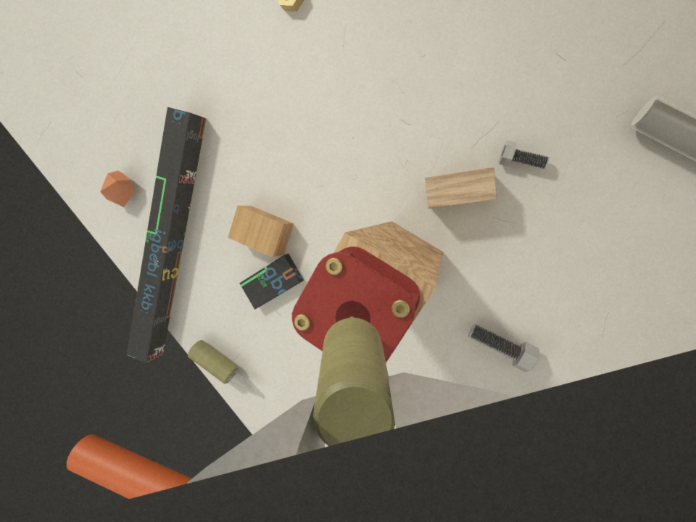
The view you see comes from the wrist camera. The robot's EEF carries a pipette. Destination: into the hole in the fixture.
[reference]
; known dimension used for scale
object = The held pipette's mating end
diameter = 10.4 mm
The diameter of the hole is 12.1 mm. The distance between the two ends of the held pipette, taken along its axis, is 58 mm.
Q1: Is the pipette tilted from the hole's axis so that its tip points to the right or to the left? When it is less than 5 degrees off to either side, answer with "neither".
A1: left
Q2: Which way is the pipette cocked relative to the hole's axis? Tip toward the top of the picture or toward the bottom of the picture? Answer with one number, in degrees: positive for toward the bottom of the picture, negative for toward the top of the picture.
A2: -4
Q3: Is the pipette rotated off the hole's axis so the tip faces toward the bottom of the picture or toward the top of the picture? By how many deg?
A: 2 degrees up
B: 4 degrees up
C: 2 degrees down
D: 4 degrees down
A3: B
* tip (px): (351, 319)
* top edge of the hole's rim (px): (352, 300)
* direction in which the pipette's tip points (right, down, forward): [0.00, -0.20, 0.98]
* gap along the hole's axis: 1.3 mm
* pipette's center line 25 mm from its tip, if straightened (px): (329, 344)
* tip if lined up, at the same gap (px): (351, 319)
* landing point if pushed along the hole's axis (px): (352, 318)
